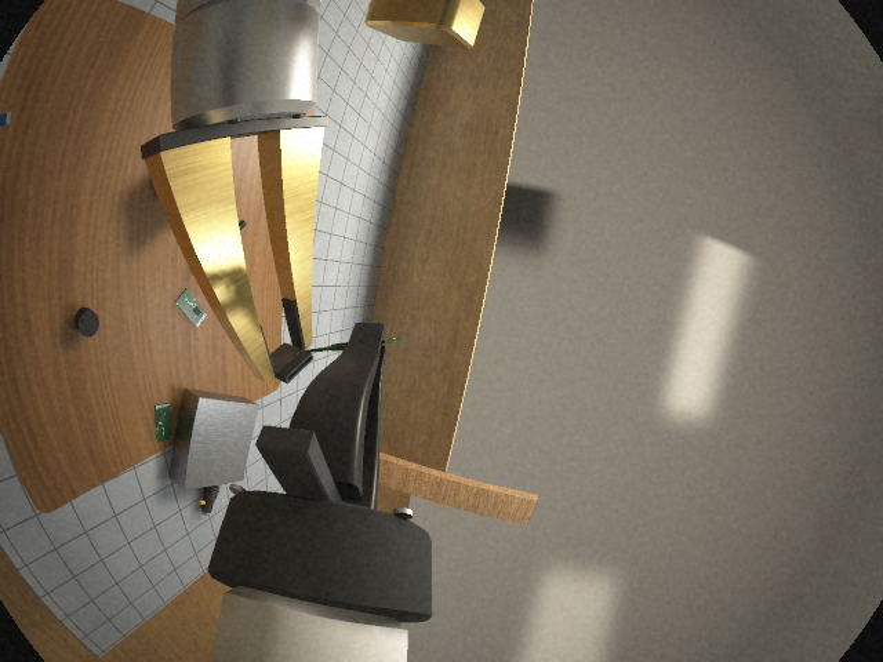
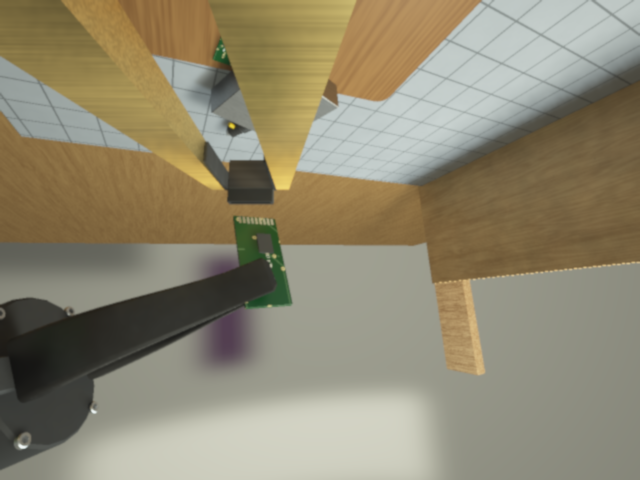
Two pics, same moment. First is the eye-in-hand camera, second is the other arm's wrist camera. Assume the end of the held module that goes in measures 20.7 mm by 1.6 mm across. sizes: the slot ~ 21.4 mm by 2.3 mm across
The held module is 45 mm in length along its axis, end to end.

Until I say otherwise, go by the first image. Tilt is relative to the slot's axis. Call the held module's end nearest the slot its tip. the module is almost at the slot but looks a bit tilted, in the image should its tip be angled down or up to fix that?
its tip should be angled up.

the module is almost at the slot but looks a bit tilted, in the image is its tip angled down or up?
its tip is angled down.

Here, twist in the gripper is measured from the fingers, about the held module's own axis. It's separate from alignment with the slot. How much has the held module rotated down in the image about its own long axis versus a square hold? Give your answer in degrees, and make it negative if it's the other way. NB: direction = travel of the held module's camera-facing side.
-31

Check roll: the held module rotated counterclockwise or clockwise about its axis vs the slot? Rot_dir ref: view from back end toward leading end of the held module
Clockwise

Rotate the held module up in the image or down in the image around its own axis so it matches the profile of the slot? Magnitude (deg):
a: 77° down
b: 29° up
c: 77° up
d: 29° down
d

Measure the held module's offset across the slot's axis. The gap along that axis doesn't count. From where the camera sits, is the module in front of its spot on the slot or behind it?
in front

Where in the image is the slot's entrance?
(300, 368)

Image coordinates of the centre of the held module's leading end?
(317, 349)

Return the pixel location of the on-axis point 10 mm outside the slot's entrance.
(313, 373)

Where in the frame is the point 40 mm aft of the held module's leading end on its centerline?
(384, 341)

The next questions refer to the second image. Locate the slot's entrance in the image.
(250, 202)

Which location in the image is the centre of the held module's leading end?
(254, 217)

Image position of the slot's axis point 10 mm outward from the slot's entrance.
(249, 220)

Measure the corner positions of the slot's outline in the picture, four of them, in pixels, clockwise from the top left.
(230, 202), (270, 202), (271, 203), (231, 203)

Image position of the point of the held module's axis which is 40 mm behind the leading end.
(267, 295)

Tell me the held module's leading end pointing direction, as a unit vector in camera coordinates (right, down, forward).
[-0.24, -0.85, 0.46]

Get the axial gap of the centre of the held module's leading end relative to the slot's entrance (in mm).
12.3 mm

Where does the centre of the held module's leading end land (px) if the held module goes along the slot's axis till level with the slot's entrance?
(255, 193)

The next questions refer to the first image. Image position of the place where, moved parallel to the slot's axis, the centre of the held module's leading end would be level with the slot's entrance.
(300, 343)
